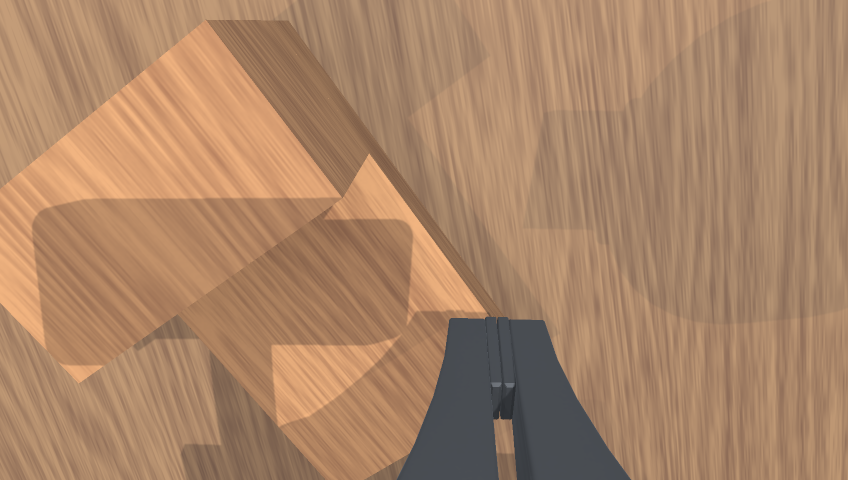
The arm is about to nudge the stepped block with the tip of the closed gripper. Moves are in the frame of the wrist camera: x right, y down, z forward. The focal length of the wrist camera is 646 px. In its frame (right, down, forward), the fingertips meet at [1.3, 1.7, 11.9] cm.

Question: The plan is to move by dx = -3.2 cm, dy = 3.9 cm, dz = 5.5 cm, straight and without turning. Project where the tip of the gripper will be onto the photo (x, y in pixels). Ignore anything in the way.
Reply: [355, 450]

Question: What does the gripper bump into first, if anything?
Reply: The stepped block

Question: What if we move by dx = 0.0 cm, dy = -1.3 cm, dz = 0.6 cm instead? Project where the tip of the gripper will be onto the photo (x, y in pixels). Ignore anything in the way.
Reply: [492, 263]
